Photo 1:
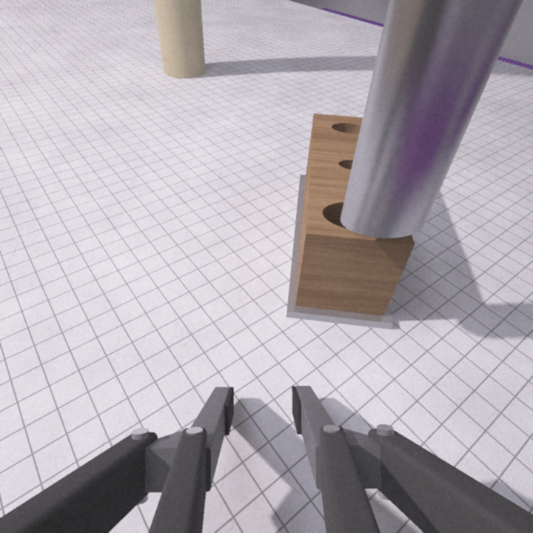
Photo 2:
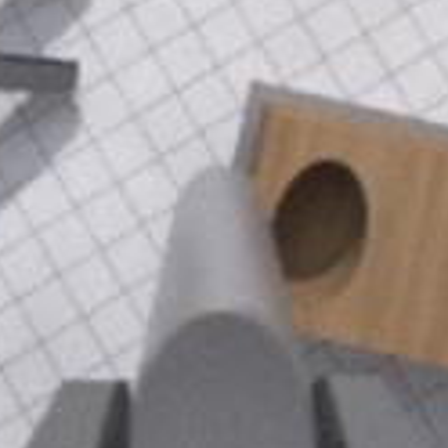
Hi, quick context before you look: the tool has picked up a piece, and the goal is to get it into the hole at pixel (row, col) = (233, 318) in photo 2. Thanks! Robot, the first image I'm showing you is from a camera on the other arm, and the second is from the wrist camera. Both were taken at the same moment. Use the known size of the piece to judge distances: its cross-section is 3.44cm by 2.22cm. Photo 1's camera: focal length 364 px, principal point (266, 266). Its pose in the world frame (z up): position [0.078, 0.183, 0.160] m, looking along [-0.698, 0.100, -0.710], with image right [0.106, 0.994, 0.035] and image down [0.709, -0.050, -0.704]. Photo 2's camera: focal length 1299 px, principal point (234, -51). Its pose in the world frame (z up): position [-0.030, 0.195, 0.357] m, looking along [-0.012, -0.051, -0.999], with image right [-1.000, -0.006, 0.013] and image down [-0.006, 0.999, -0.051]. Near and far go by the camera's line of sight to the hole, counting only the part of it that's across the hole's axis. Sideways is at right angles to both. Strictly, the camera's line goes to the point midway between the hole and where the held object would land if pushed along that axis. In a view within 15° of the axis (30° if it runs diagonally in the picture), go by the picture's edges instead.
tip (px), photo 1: (382, 221)
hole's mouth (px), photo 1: (359, 216)
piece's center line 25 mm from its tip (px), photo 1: (400, 164)
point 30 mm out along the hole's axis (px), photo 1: (374, 157)
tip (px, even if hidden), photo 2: (220, 242)
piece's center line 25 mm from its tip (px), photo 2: (220, 264)
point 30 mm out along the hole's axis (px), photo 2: (330, 257)
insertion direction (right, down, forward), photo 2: [-0.01, 0.05, 1.00]
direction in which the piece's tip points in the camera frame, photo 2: [-0.01, 0.05, 1.00]
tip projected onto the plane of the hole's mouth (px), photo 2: (220, 231)
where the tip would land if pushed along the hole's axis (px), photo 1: (373, 248)

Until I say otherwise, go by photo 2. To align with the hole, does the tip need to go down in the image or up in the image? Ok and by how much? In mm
0.5 mm down

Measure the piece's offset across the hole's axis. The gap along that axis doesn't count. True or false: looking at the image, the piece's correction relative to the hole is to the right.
True

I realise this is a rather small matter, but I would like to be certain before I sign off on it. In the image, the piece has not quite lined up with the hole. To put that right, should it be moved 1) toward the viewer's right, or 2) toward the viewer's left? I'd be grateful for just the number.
1

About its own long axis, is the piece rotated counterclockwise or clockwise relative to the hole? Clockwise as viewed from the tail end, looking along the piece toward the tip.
counterclockwise

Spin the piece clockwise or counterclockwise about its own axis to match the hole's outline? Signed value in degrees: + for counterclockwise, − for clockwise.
-14
